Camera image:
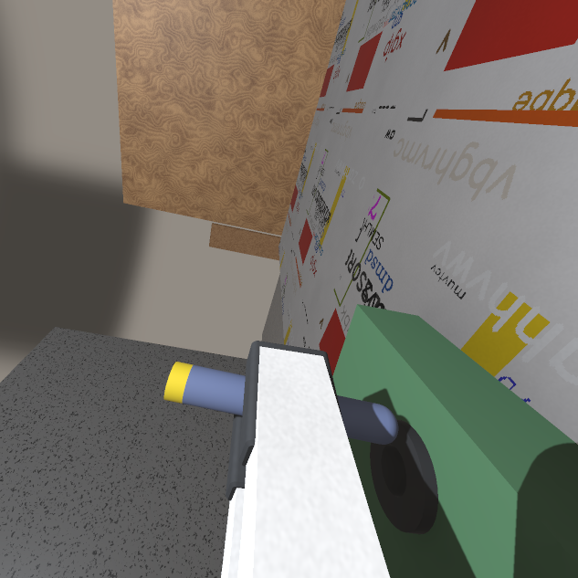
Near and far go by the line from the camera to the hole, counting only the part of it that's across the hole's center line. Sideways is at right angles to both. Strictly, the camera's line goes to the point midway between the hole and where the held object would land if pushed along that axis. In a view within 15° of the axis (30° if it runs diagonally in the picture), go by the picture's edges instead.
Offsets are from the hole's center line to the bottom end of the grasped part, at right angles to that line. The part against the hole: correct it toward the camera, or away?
away
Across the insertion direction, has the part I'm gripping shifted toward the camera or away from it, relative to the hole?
It has shifted toward the camera.
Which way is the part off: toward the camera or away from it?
Toward the camera, 7.0 mm.
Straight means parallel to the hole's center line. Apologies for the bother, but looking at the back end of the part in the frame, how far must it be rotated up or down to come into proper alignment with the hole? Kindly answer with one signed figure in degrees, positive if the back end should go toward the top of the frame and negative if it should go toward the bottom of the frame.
-3°
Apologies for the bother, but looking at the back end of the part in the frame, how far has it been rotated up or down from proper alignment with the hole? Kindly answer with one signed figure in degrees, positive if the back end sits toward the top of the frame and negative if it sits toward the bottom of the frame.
+3°
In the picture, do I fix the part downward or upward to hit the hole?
Fix it downward in the picture.
